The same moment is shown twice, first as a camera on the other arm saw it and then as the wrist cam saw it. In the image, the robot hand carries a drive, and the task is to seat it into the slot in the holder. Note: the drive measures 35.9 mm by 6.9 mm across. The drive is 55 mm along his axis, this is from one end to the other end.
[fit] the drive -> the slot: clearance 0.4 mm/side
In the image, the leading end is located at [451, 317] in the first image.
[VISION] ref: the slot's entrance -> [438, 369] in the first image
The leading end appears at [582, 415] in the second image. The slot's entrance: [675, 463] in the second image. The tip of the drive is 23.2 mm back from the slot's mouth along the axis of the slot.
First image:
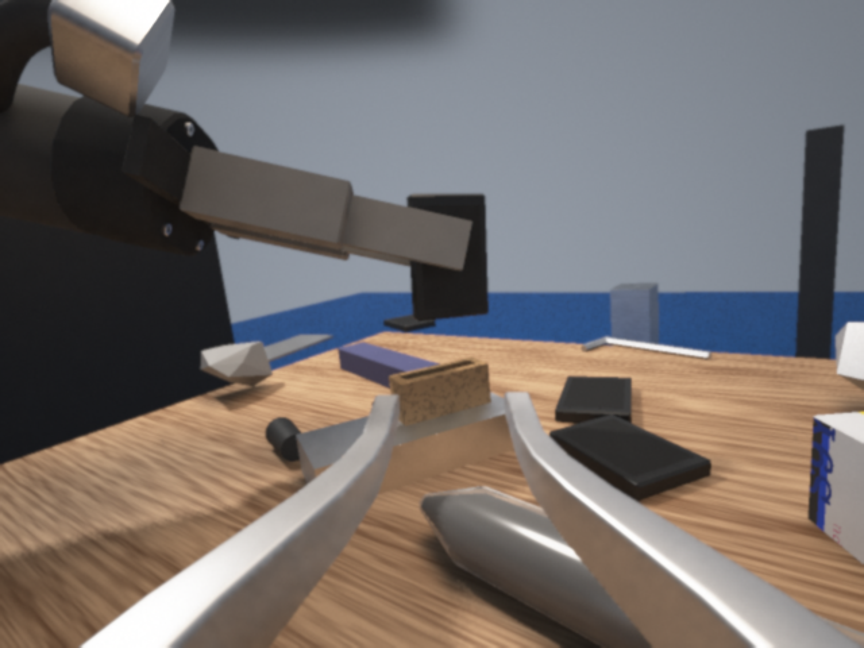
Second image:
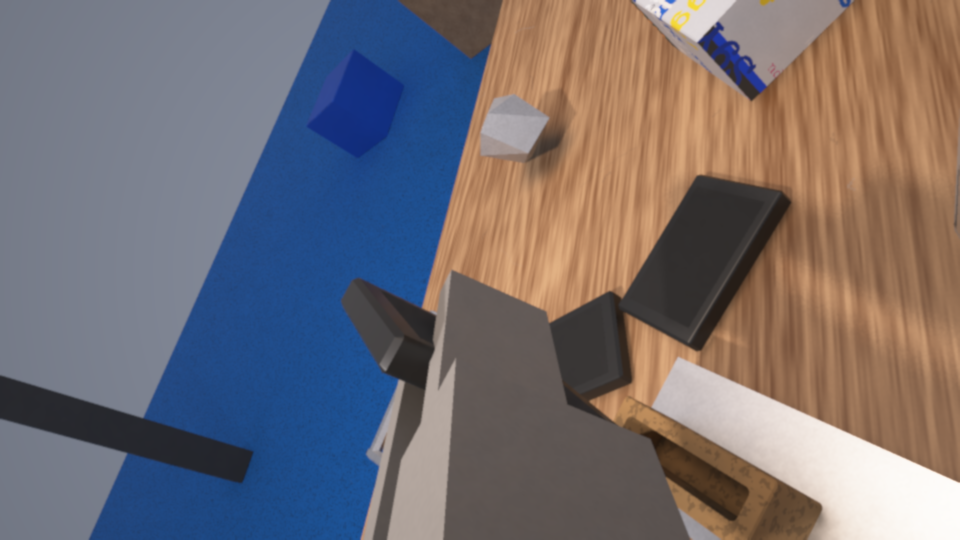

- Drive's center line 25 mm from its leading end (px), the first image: [449, 262]
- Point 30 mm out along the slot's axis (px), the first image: [432, 305]
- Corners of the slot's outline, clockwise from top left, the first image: [399, 376], [469, 359], [477, 363], [405, 380]
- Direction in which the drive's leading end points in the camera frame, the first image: [0.05, 0.99, 0.15]
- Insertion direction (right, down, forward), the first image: [0.10, 0.98, 0.20]
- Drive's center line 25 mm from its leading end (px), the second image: [494, 375]
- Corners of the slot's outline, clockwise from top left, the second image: [629, 414], [751, 489], [734, 524], [614, 441]
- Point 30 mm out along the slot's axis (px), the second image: [588, 422]
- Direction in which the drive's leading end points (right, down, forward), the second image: [0.78, 0.43, 0.45]
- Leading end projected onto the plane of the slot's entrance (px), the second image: [647, 445]
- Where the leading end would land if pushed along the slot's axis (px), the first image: [455, 365]

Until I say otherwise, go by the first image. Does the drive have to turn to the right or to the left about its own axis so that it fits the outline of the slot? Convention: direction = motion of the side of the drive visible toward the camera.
Right

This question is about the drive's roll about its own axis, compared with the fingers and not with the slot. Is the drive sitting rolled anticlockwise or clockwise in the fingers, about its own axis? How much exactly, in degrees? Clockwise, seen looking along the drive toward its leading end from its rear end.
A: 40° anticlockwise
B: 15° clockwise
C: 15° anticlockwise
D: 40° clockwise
C

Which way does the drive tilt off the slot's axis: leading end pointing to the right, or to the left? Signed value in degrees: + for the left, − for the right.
3

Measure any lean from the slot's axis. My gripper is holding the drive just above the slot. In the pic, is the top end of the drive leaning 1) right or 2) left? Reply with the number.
1

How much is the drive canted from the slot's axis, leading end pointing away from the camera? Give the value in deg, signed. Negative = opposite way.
-3

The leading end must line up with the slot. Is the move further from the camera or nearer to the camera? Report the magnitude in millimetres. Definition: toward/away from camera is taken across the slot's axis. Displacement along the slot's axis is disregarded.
4 mm nearer

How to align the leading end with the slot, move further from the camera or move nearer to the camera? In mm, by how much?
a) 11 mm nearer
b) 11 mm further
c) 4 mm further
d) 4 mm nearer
d

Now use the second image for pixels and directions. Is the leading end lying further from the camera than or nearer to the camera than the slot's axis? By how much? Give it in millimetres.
9 mm further
